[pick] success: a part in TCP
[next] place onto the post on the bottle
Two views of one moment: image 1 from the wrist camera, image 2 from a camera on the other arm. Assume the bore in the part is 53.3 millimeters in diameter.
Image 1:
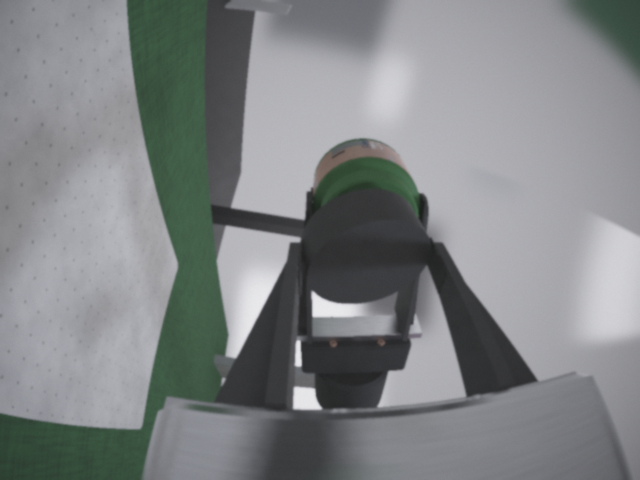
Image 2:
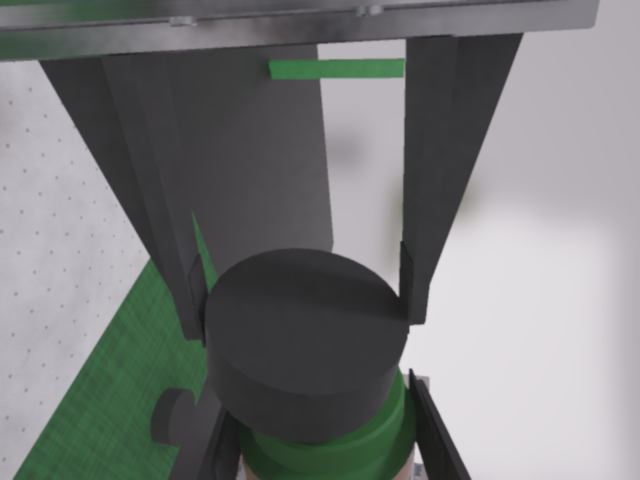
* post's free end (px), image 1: [370, 224]
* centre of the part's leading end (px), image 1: [360, 236]
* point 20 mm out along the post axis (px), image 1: [375, 249]
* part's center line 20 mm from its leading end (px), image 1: [371, 267]
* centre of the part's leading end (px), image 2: [301, 354]
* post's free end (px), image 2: [324, 378]
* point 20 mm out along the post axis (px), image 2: [321, 330]
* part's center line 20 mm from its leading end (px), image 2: [308, 308]
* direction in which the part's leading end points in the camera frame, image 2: [-0.13, 0.82, 0.56]
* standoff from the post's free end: 11 mm
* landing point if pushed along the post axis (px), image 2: [304, 379]
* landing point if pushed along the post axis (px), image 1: [357, 223]

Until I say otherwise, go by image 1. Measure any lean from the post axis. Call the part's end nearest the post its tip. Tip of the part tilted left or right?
Left

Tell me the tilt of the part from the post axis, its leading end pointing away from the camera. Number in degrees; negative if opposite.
-10

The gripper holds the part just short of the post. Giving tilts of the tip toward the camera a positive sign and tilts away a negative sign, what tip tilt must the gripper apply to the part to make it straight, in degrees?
-10°

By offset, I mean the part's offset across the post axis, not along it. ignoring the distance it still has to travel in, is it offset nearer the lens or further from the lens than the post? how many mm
nearer the lens, 2 mm

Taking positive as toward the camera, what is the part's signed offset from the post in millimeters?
+2 mm

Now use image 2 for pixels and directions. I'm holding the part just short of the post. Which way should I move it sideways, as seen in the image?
Right.

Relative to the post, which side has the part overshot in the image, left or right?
Left

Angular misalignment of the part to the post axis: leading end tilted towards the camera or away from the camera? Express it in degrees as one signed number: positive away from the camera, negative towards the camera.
+8

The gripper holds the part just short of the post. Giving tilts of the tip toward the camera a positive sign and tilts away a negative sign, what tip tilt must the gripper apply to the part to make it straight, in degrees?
+8°
